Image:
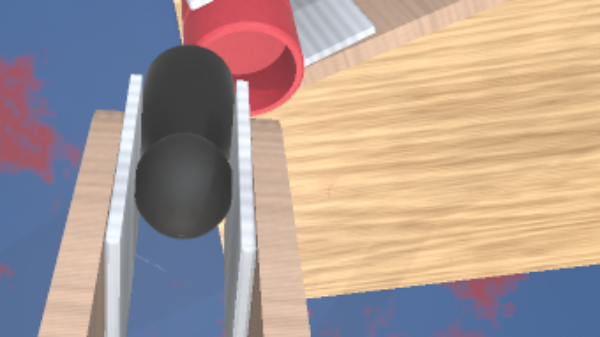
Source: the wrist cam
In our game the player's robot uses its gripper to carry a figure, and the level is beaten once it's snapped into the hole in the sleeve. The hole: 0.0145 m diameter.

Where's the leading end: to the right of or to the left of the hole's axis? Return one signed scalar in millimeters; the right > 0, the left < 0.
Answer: -8
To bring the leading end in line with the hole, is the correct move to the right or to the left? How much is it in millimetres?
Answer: 8 mm right
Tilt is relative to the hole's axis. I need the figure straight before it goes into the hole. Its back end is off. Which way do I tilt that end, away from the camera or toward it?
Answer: Away from the camera.
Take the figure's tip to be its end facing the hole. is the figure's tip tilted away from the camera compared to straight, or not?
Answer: yes
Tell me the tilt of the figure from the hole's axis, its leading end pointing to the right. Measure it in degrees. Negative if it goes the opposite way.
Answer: 2
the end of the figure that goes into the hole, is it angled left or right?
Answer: right
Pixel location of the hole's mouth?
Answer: (245, 72)
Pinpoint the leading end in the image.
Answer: (188, 85)
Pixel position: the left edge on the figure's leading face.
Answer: (148, 88)
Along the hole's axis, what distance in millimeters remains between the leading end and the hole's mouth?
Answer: 2 mm
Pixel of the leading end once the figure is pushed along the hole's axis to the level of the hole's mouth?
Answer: (188, 77)
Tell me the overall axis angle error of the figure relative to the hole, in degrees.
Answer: 15
